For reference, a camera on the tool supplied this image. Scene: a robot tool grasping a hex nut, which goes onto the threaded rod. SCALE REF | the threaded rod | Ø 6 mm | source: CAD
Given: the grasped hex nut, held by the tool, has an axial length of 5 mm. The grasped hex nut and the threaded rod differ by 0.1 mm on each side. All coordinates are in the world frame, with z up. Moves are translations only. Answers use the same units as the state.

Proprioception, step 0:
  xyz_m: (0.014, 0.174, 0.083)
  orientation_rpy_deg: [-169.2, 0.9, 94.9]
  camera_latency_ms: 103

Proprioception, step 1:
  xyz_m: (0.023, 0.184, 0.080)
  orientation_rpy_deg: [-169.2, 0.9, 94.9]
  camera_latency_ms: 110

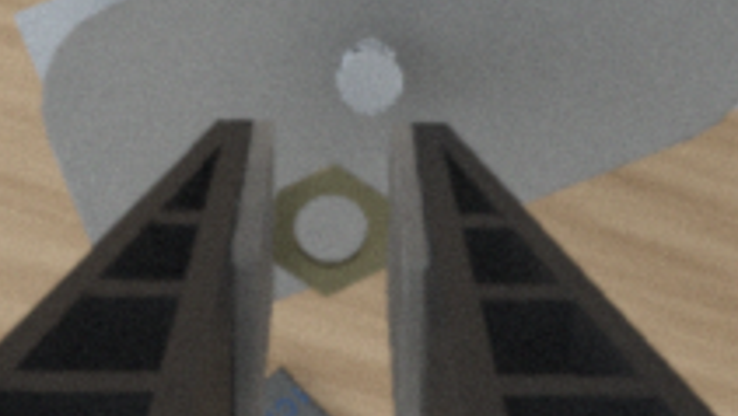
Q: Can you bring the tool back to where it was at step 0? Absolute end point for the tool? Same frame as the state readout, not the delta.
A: (0.014, 0.174, 0.083)
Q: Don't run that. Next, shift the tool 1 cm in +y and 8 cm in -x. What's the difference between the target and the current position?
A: (-0.080, 0.010, 0.000)
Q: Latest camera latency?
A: 110 ms
